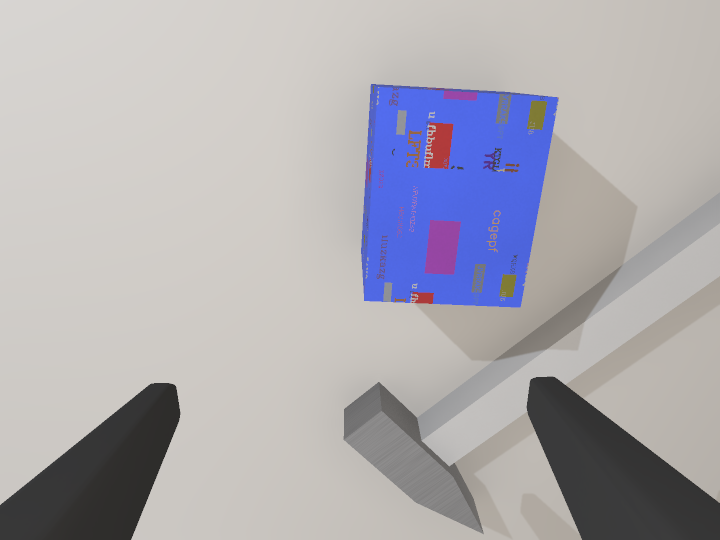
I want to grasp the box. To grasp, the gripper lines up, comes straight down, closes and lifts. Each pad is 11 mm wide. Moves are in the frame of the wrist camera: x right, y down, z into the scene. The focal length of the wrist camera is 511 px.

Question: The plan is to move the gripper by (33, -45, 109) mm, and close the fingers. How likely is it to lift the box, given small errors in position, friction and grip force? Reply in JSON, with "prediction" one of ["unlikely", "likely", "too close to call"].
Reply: {"prediction": "likely"}

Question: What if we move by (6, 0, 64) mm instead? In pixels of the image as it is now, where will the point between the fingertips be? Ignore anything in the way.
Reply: (373, 351)

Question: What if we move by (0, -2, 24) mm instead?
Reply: (355, 368)

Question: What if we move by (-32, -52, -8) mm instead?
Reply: (195, 150)

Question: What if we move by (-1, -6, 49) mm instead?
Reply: (351, 339)
